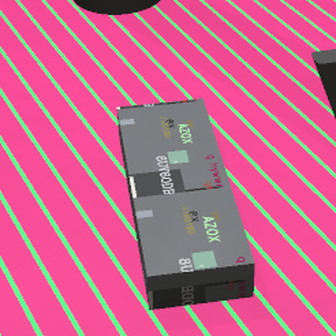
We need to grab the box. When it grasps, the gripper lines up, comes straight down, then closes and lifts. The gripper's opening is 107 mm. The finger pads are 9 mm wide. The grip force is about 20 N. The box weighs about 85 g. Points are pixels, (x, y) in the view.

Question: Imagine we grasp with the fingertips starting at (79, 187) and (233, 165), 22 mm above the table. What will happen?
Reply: It's held firmly, and lifts cleanly.
